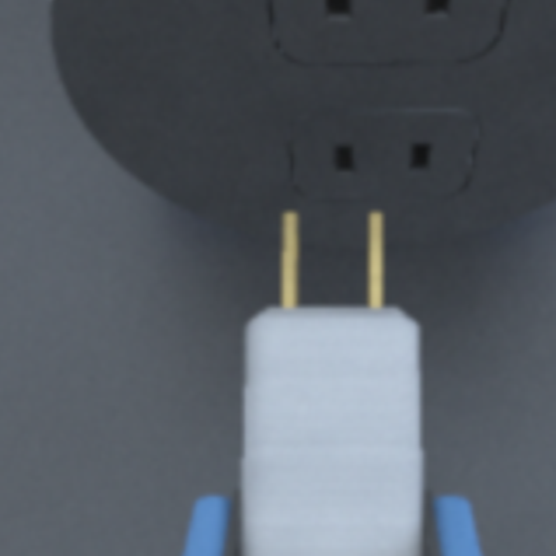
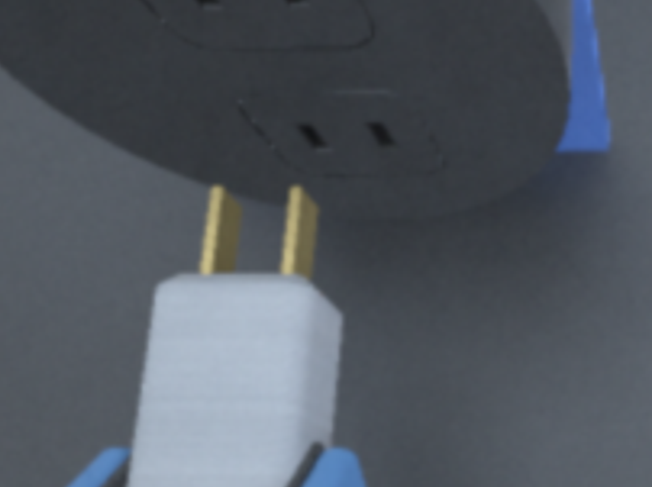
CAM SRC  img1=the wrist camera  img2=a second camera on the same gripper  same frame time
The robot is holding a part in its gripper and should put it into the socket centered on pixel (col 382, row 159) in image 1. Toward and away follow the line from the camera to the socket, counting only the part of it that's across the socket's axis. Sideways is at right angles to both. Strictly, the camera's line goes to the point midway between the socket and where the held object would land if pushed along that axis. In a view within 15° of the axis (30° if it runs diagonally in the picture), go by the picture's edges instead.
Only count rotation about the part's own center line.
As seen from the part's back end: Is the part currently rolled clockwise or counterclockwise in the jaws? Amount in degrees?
0 degrees
